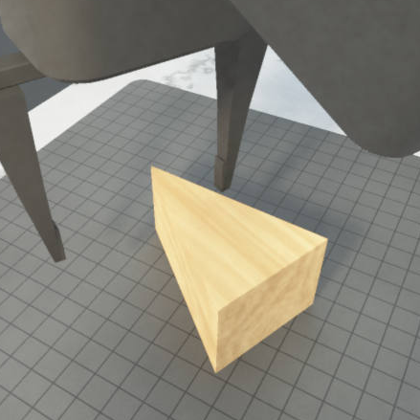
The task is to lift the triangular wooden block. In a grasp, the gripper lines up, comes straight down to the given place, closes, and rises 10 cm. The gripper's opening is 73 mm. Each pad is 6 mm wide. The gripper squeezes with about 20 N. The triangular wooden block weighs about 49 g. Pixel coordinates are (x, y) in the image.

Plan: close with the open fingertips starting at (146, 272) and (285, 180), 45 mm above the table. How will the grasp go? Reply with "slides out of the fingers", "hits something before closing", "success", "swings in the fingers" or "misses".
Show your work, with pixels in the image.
Way in: clear.
Between the pads: nothing. They close 6 mm short of it.
Answer: misses
